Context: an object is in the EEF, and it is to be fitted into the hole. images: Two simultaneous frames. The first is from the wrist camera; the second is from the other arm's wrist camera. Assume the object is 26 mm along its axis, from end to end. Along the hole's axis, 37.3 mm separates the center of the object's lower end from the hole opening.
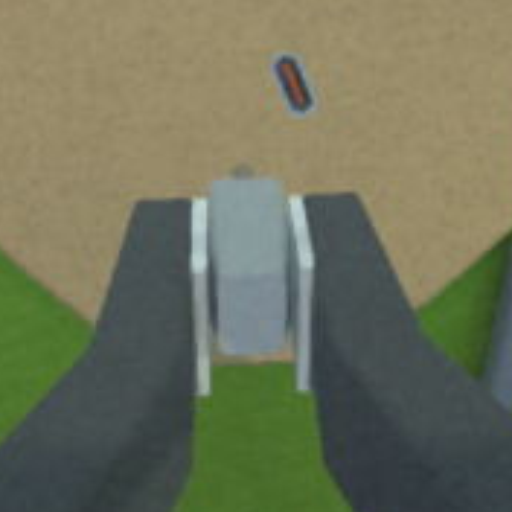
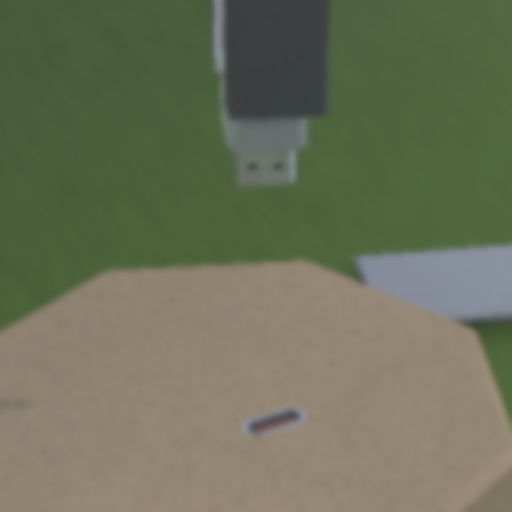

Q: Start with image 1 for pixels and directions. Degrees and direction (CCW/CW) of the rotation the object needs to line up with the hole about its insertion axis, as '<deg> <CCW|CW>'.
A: 21 CCW

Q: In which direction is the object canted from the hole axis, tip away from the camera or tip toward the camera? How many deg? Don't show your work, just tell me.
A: 0°

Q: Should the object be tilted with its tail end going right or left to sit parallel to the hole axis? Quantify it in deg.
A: 0°

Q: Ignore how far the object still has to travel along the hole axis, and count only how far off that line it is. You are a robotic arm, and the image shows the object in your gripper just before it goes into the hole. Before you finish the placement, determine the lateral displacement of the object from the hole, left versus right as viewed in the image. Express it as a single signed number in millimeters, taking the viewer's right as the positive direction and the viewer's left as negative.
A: -8 mm

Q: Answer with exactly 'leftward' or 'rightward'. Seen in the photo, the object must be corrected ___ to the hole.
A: rightward
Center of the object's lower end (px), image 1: (243, 196)
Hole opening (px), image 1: (293, 84)
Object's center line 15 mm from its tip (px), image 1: (248, 259)
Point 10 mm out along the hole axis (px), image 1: (299, 109)
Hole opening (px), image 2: (274, 422)
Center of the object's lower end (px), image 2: (265, 182)
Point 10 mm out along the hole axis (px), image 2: (273, 368)
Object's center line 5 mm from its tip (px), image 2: (264, 151)
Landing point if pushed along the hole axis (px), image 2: (267, 391)
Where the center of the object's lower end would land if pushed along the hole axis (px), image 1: (235, 85)
